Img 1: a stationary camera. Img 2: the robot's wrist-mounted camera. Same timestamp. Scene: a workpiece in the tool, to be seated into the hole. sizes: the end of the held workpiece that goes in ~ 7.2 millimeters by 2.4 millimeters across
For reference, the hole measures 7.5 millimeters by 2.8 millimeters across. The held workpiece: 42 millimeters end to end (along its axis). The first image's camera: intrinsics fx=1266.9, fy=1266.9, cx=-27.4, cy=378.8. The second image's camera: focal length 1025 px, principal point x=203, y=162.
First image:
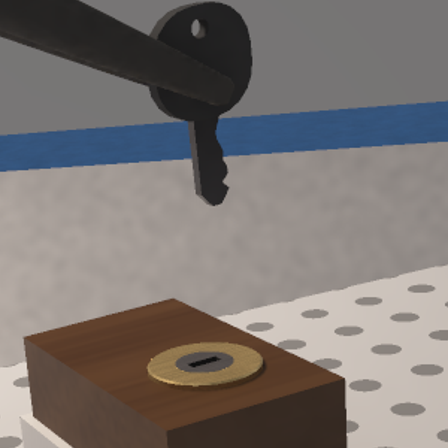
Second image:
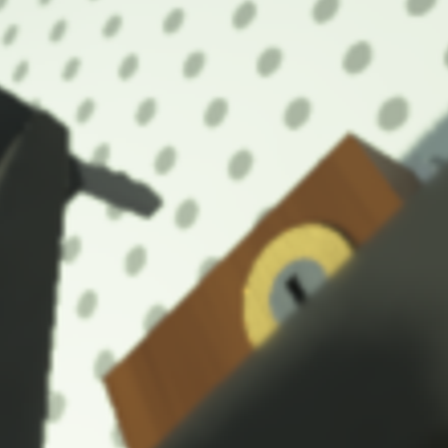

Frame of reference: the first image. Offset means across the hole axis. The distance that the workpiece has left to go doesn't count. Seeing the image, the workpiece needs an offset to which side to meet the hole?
The left
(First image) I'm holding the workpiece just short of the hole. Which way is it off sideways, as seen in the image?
Right.
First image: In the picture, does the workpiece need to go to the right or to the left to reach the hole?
It needs to go to the left.
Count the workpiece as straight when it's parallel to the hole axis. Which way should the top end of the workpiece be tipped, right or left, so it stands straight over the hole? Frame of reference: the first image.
It should be tipped right.
